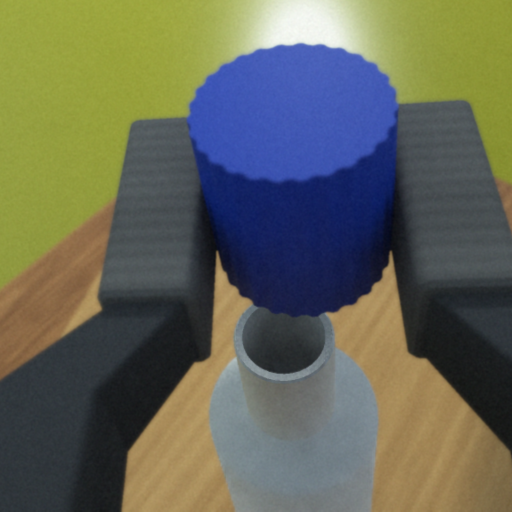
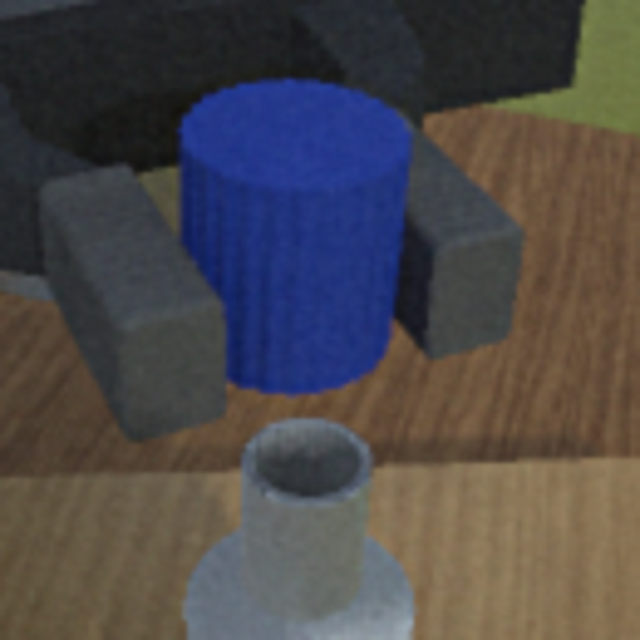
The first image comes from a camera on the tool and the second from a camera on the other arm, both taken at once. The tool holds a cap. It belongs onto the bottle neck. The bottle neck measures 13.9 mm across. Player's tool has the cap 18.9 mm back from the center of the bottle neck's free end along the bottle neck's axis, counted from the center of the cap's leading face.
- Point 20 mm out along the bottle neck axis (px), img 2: (315, 306)
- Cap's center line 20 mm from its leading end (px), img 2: (295, 144)
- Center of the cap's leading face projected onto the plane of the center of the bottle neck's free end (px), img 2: (280, 473)
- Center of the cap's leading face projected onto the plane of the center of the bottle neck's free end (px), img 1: (308, 329)
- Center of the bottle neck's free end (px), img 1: (283, 335)
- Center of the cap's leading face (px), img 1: (303, 243)
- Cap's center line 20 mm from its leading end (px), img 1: (291, 115)
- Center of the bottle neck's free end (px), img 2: (307, 459)
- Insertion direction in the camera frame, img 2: [-0.03, 0.76, 0.64]

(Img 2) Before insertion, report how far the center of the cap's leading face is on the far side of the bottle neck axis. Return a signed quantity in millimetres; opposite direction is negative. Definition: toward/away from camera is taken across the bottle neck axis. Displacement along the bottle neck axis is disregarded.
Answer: -2
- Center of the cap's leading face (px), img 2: (285, 328)
